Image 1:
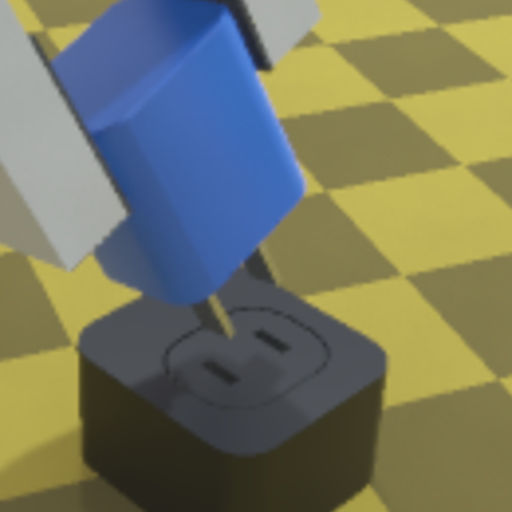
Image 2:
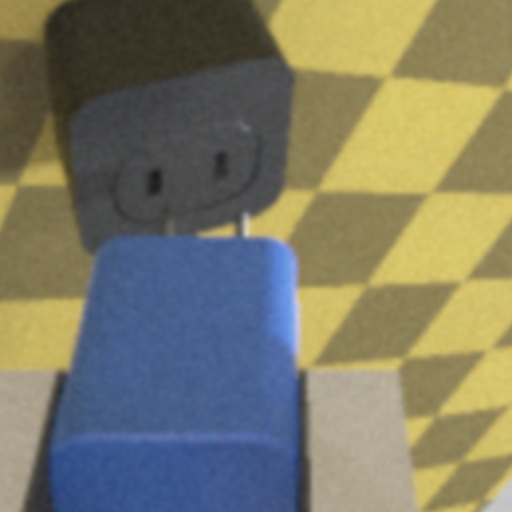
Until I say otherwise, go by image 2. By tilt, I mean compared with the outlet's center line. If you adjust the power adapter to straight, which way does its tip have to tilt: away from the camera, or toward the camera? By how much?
Toward the camera, 17 degrees

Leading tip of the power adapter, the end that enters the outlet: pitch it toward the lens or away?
Toward the lens

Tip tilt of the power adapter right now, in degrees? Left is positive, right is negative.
-18°
